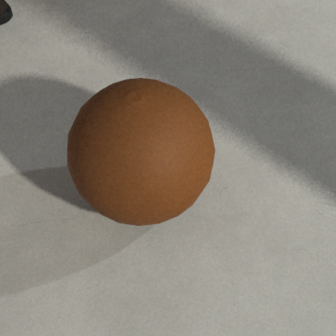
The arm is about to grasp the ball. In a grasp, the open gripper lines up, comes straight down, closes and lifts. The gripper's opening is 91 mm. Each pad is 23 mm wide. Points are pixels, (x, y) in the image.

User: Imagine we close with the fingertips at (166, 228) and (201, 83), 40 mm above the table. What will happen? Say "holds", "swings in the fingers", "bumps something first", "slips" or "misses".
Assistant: holds
